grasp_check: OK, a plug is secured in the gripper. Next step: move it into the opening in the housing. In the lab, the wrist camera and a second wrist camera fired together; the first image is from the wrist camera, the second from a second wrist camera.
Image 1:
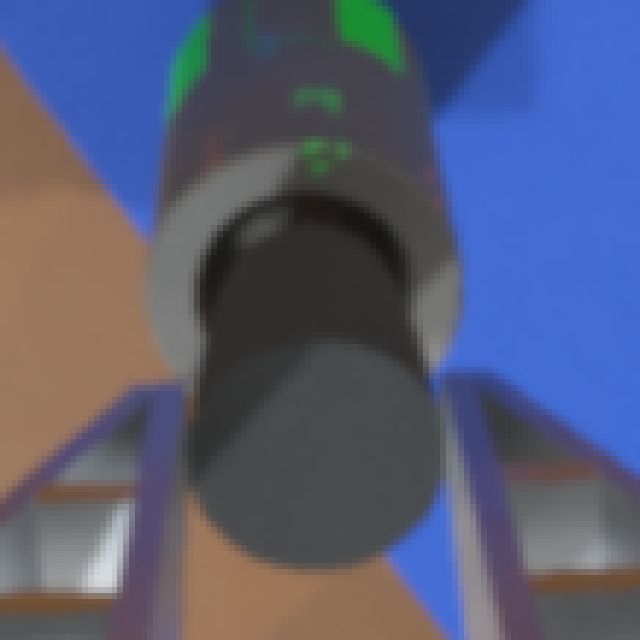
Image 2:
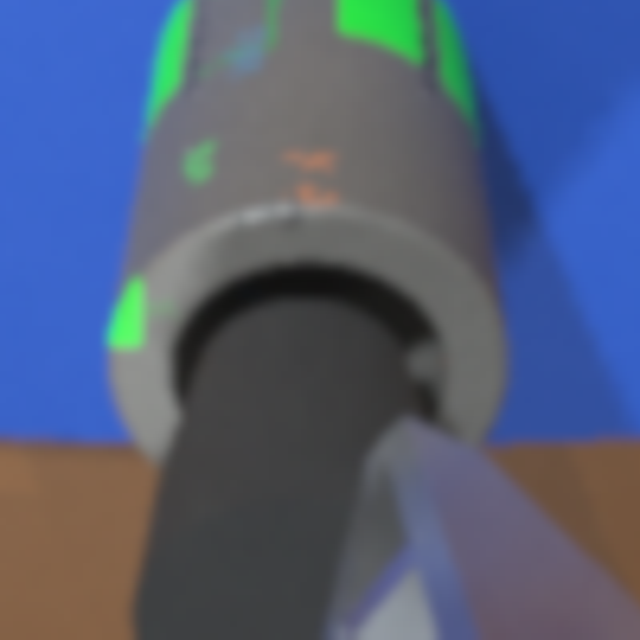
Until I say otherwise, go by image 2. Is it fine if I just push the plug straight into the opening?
Yes. It's lined up and straight, so push it straight in.
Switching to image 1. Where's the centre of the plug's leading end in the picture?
(308, 303)
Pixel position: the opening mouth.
(304, 295)
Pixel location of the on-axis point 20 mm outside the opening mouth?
(310, 428)
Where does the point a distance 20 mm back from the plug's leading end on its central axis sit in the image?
(315, 439)
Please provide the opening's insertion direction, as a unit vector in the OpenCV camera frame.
[-0.02, -0.40, 0.91]
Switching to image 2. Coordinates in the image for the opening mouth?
(308, 375)
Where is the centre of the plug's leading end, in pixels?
(305, 386)
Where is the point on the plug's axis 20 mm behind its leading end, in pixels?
(300, 594)
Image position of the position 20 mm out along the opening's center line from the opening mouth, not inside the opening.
(306, 577)
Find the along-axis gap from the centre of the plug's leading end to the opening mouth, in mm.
1.1 mm
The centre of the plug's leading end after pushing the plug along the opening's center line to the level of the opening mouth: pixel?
(305, 376)
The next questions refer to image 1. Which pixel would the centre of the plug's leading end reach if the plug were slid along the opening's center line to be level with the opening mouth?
(307, 296)
